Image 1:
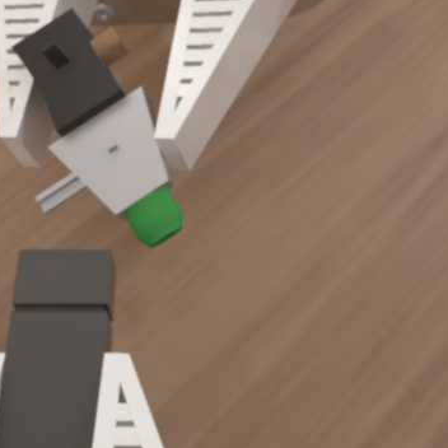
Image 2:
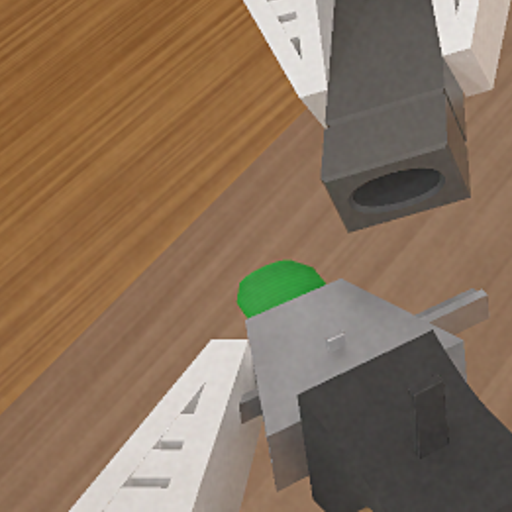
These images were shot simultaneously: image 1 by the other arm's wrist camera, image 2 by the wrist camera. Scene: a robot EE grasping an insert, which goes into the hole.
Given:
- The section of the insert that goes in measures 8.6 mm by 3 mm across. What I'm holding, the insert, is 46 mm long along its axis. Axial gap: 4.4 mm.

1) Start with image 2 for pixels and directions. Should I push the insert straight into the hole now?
No. Swing the insert's back end 27° left and 12° to the far side, pivoting on its leading end. Roll it 16° counterclockwise, as seen from its back end. Move the insert 13 mm right and 8 mm to the near side. Then slide it straight in.

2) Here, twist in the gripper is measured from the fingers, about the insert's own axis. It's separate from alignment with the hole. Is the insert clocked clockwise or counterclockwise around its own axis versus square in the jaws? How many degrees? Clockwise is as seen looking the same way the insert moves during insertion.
counterclockwise, 2°

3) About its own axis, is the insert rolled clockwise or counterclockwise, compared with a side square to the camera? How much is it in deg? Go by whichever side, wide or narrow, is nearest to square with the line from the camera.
clockwise, 22°

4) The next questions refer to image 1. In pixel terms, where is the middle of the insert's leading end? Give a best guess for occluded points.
(166, 237)

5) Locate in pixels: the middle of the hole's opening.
(69, 258)

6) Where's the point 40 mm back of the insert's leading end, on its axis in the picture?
(66, 63)

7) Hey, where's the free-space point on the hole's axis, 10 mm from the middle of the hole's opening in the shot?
(74, 200)

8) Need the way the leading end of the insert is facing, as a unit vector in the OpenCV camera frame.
[0.49, 0.72, -0.50]

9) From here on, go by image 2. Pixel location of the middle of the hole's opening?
(396, 190)

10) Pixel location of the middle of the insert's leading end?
(266, 273)

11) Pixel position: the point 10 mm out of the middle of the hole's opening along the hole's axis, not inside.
(396, 258)

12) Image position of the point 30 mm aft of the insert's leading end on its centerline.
(399, 448)

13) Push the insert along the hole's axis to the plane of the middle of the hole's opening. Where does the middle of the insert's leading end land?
(270, 243)

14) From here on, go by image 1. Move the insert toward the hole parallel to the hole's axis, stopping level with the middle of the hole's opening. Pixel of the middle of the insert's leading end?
(165, 263)
